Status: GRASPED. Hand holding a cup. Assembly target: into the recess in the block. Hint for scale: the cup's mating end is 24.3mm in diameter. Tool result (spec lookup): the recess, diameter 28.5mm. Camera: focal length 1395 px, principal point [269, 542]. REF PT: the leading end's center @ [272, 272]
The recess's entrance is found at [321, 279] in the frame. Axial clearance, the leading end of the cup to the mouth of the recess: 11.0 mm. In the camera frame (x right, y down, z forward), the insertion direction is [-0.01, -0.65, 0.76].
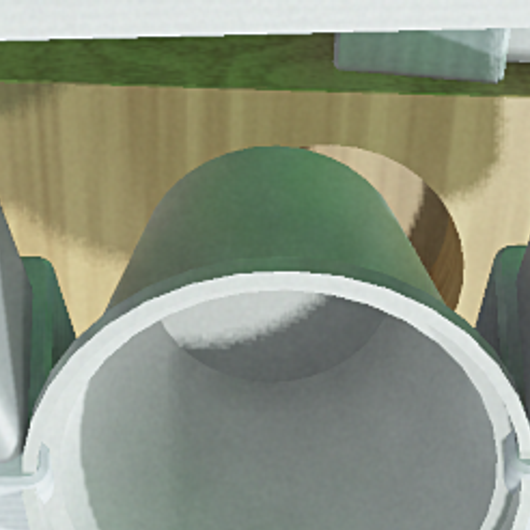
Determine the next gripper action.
Move the cup 0.0046 m right and 0.0072 m away from the camera. Then slide it straight in.
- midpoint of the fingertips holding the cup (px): [277, 439]
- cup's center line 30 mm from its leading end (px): [278, 472]
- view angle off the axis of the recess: 30°
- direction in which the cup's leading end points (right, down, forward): [-0.01, -0.64, 0.77]
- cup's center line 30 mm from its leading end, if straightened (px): [277, 473]
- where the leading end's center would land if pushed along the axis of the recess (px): [271, 216]
